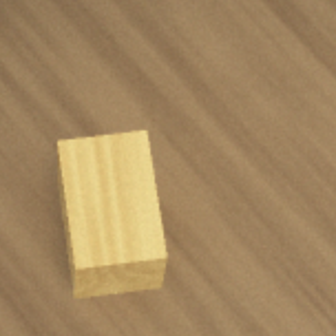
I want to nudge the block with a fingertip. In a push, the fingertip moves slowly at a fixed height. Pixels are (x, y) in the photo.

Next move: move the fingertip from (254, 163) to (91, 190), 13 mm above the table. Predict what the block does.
It slides, and turns counterclockwise by about 55° (seen from above).
